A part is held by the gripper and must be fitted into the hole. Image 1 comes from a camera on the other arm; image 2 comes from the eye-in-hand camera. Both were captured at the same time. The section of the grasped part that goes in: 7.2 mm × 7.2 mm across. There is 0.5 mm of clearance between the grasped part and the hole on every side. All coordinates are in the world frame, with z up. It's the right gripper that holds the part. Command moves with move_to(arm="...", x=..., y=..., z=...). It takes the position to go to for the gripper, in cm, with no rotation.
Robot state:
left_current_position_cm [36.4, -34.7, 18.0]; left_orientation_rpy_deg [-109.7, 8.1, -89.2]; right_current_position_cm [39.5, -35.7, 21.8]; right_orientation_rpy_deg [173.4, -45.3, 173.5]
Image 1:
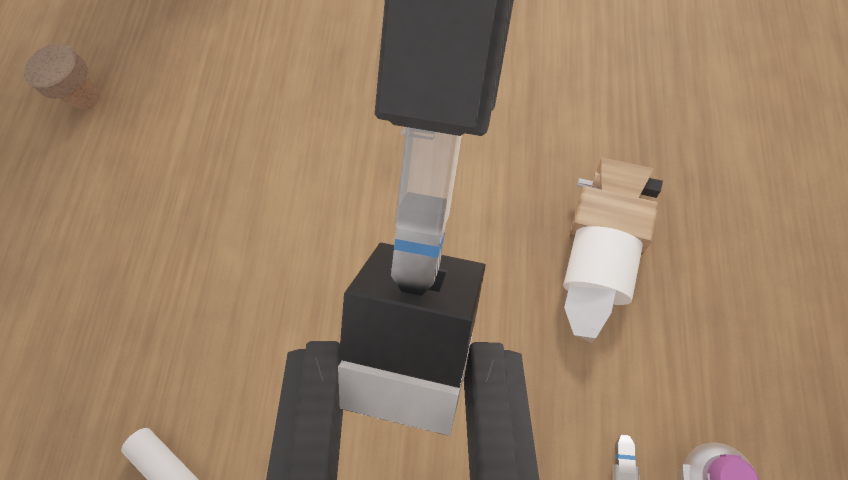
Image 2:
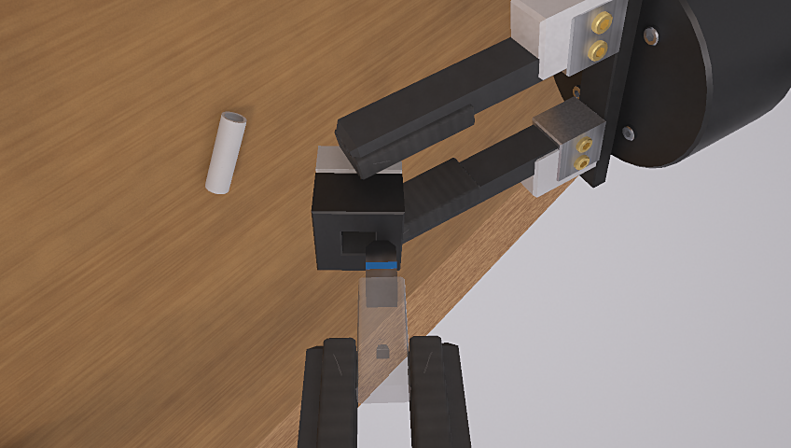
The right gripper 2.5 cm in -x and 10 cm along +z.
move_to(arm="right", x=37.0, y=-35.7, z=31.8)
